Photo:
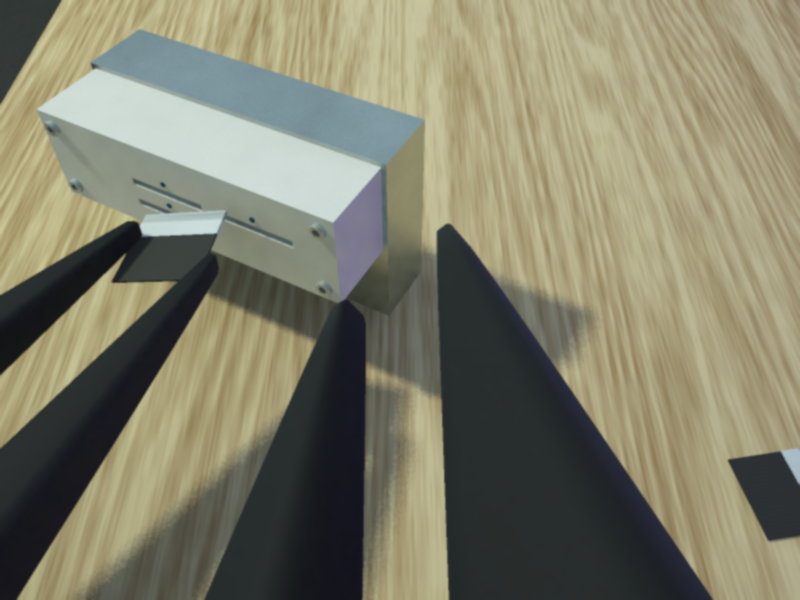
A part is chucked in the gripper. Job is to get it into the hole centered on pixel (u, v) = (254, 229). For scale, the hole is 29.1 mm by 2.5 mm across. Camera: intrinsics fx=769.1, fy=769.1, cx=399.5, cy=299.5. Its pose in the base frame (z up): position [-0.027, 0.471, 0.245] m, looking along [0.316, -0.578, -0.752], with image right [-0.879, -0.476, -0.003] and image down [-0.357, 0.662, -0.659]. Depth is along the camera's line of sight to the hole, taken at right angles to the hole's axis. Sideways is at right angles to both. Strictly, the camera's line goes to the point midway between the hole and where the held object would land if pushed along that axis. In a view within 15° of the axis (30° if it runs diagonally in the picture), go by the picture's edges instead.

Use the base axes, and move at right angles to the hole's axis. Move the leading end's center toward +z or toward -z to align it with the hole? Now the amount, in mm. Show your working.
Move toward the bottom of the picture ≈ 18.1 mm, along [-0.78, 0.00, -0.63]
Move further from the camera ≈ -4.9 mm, along [0.63, 0.00, -0.78]
z: 18.1 × -0.63 + -4.9 × -0.78 = -7.6 mm
So: -z, 7.6 mm

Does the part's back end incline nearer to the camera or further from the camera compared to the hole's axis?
nearer

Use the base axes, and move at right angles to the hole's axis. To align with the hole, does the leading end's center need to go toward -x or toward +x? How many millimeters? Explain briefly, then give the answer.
Move toward the bottom of the picture ≈ 18.1 mm, along [-0.78, 0.00, -0.63]
Move further from the camera ≈ -4.9 mm, along [0.63, 0.00, -0.78]
x: 18.1 × -0.78 + -4.9 × 0.63 = -17.2 mm
So: -x, 17.2 mm

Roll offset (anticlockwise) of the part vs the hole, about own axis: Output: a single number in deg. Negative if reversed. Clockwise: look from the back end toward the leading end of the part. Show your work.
Across its leading end, its midline runs from (147, 215) to (226, 211)
Matched to the hole, that would run from (143, 209) to (229, 218)
So it's rolled about 12° anticlockwise
So: 12

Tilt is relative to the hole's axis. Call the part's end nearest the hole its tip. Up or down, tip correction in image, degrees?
Down 16°

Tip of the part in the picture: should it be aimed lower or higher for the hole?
lower

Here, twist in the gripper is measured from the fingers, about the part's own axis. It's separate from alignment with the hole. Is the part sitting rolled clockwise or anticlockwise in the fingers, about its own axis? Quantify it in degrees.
anticlockwise, 11 deg

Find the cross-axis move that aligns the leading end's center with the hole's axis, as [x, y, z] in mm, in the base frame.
[-17.2, 0.0, -7.7]

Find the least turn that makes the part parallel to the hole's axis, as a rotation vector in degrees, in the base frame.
[1, 0, -20]

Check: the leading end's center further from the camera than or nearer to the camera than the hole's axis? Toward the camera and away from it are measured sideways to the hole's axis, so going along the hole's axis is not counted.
further

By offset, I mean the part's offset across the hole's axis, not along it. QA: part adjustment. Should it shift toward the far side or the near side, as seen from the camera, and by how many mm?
Near side, 4.9 mm

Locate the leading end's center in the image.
(186, 213)

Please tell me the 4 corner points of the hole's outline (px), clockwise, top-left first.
(217, 212), (291, 242), (292, 247), (218, 217)

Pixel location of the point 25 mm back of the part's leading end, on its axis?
(157, 272)

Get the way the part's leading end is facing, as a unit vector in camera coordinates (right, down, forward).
[0.15, -0.76, 0.64]

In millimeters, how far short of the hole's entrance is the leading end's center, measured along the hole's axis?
10.3 mm

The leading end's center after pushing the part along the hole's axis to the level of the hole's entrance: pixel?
(206, 194)

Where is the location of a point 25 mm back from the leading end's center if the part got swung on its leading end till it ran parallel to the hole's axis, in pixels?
(131, 264)

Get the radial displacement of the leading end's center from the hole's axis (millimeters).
18.8 mm
